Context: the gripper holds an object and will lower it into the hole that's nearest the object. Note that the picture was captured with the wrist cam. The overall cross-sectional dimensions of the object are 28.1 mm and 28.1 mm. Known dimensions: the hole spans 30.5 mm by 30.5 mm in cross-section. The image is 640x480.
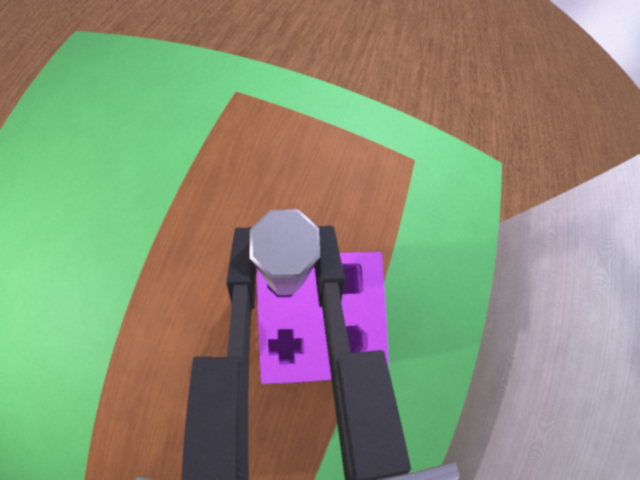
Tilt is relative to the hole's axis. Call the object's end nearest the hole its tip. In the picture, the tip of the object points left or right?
right
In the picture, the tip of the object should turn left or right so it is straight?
left
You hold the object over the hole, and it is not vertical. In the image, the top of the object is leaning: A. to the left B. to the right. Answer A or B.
A
